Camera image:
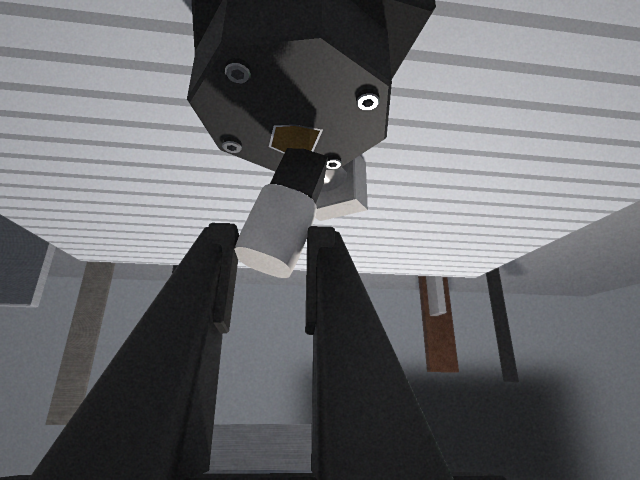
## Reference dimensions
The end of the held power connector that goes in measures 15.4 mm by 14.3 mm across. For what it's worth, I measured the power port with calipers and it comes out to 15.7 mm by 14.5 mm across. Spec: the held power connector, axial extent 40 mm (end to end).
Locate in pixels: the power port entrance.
x=294, y=140
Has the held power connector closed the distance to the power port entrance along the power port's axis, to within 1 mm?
No
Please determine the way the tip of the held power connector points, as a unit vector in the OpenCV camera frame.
[0.31, -0.84, 0.44]
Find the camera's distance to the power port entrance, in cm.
12.7 cm
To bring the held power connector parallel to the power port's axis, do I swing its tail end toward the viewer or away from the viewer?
Away
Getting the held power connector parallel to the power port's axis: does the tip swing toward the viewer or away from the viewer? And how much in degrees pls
5.1° toward
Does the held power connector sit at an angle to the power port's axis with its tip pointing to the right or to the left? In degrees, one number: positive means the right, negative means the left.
18.2
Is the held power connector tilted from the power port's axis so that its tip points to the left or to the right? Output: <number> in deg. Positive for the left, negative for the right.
-18.2
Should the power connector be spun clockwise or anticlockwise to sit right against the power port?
clockwise
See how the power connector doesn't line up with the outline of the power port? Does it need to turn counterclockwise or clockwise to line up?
clockwise
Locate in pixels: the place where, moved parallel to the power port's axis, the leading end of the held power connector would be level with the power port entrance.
x=307, y=145
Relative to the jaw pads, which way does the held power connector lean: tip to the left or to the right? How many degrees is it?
18.2° right
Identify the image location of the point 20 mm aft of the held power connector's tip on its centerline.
x=286, y=210
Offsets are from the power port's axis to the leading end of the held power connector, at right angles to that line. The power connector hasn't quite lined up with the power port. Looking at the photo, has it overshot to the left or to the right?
It has overshot to the right.
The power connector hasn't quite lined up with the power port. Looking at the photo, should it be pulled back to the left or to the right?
It should be pulled back to the left.
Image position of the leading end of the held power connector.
x=306, y=164
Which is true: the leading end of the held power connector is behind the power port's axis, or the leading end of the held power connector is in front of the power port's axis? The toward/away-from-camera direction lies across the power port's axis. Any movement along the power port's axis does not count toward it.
Behind
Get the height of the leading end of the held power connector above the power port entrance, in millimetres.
7.8
